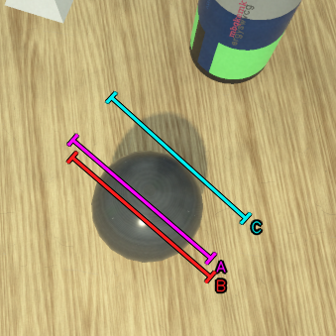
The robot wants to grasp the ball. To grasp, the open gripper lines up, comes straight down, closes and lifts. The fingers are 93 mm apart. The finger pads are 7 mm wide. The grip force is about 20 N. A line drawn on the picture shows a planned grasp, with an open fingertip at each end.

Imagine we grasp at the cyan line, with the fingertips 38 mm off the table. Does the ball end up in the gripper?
No
